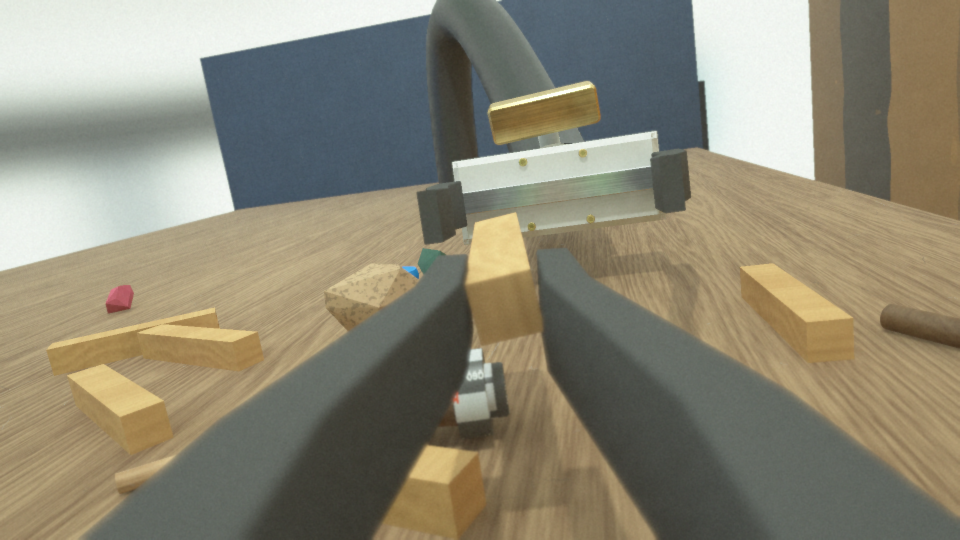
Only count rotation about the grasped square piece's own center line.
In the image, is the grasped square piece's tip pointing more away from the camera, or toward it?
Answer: Away
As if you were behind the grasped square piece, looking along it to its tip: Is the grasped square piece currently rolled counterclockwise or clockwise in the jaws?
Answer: Counterclockwise
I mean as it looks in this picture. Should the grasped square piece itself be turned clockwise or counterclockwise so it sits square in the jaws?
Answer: Clockwise
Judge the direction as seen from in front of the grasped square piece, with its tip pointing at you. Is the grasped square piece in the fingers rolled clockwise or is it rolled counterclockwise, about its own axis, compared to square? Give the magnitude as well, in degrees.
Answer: Clockwise, 10.5 degrees
